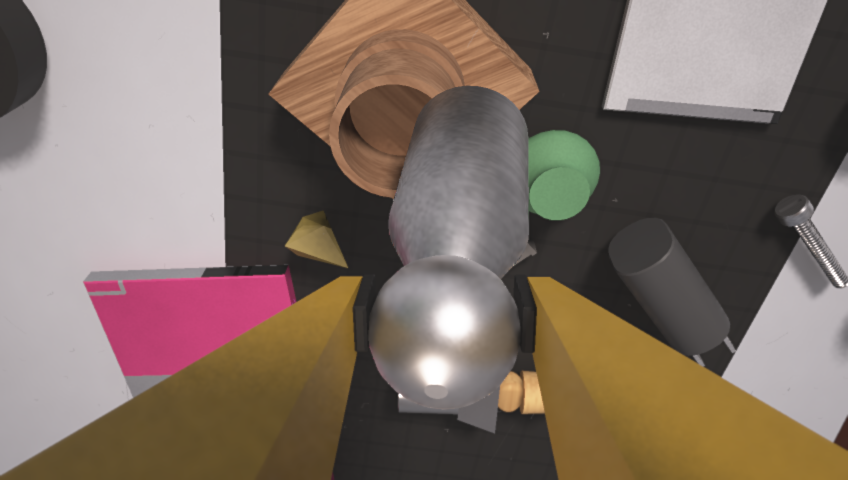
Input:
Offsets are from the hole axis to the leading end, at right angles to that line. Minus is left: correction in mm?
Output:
-18.6 mm
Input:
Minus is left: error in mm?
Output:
18.6 mm
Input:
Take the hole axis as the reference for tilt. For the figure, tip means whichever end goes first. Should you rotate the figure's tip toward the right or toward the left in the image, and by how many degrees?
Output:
Toward the left, 5°
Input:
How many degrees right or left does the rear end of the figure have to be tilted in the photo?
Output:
5° right.
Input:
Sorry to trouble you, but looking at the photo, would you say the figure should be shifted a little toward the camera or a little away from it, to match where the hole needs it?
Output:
away
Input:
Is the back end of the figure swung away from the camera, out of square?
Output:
Yes
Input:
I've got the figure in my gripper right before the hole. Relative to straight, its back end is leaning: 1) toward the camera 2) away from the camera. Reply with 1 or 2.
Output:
2
